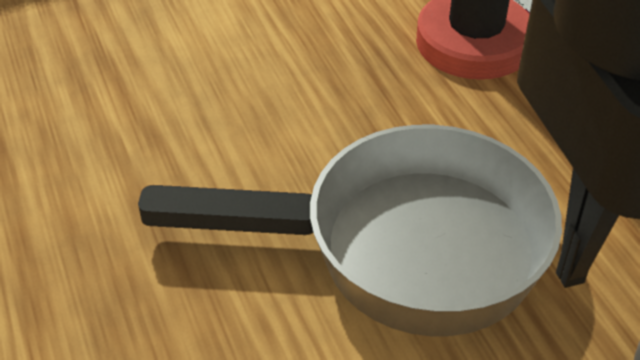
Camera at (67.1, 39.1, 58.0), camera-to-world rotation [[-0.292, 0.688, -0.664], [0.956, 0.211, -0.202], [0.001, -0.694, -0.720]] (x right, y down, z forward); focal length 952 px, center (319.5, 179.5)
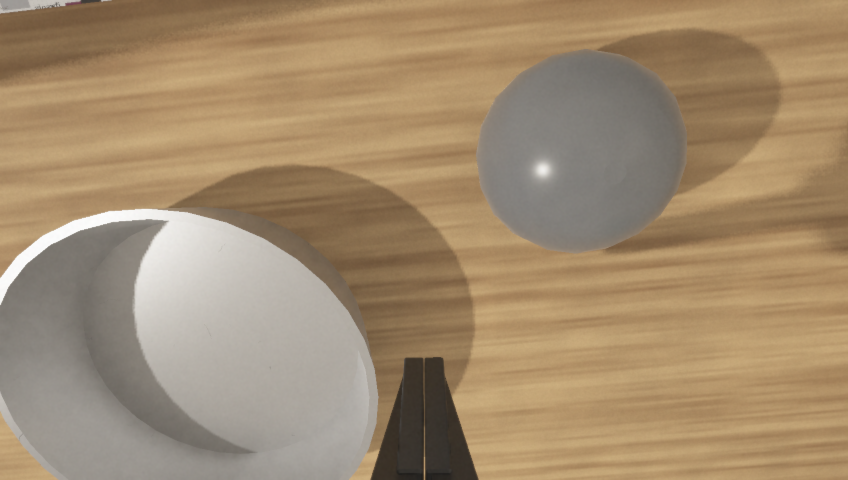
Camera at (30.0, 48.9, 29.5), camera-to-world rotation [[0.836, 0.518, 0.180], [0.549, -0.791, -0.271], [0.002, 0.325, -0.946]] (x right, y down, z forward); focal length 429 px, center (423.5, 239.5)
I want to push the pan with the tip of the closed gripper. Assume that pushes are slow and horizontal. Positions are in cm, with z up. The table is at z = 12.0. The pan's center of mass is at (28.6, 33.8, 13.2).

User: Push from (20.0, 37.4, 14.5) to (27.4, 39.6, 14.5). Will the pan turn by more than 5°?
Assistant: Yes.
